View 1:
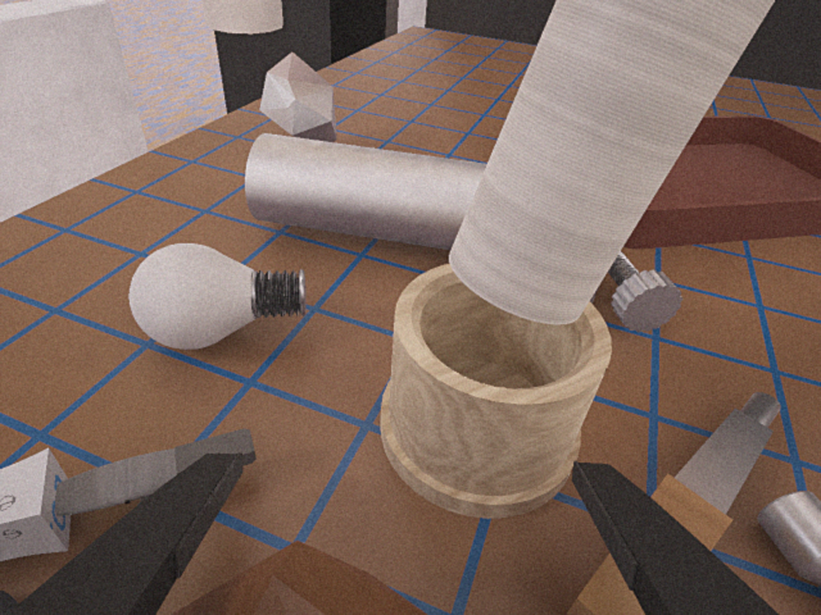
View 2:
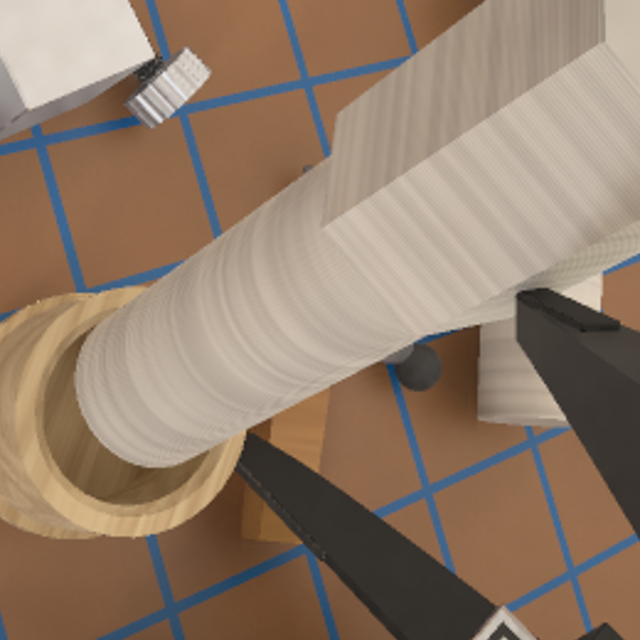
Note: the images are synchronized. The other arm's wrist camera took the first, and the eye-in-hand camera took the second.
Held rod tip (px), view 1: (515, 280)
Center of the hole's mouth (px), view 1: (501, 320)
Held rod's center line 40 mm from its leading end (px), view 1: (615, 85)
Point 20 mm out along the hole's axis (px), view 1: (520, 241)
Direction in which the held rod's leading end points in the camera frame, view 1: [-0.32, 0.80, 0.51]
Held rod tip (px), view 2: (150, 386)
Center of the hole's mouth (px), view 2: (137, 409)
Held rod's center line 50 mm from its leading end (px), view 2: (305, 290)
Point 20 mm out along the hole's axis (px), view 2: (179, 405)
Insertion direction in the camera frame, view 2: [-0.53, 0.21, 0.82]
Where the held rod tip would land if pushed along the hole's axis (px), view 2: (134, 388)
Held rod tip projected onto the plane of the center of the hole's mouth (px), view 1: (507, 310)
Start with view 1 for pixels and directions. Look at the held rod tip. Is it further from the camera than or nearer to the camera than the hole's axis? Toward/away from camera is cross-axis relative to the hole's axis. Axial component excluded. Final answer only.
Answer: Further
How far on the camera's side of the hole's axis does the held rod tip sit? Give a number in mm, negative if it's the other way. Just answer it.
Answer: -3.8
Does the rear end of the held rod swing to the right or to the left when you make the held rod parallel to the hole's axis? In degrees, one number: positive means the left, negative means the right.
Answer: +12
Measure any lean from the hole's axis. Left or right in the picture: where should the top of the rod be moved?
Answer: Left
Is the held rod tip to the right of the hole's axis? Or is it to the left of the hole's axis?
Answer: Right
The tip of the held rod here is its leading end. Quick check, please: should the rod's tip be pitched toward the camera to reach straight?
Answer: No
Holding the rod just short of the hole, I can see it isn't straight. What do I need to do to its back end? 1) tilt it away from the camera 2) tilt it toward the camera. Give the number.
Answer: 2
